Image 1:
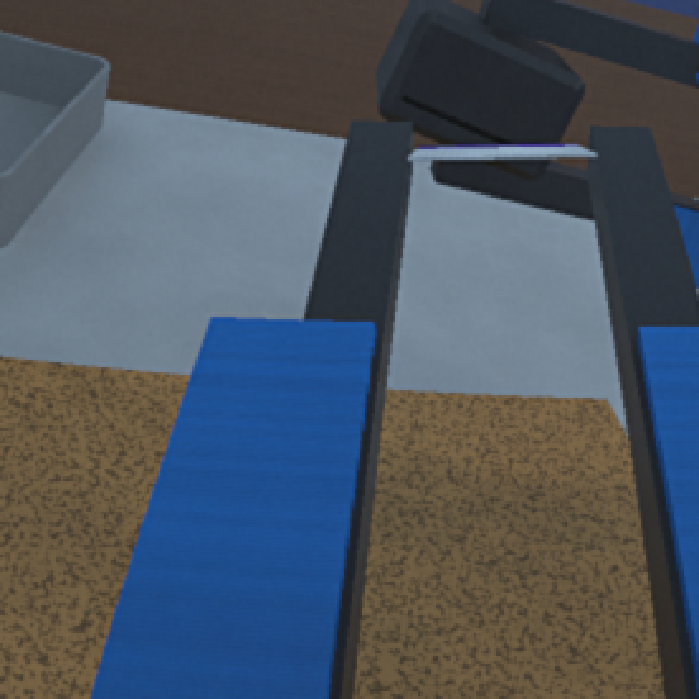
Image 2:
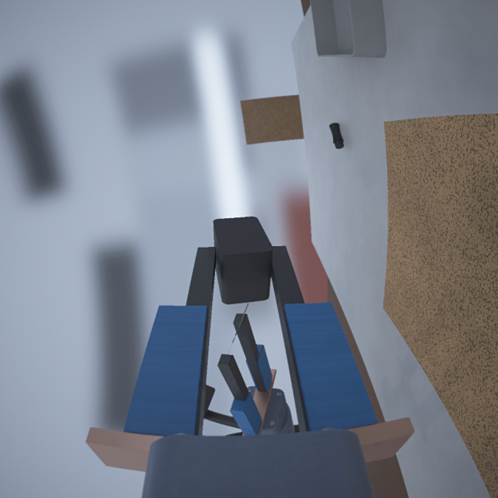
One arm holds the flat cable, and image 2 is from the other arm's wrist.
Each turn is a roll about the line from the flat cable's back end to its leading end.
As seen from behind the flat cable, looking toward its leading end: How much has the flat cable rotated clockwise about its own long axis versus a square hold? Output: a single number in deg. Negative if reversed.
-2

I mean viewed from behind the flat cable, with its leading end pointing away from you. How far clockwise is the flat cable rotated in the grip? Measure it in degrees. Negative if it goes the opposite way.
-2

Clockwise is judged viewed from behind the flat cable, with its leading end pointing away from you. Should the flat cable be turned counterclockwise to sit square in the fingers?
no
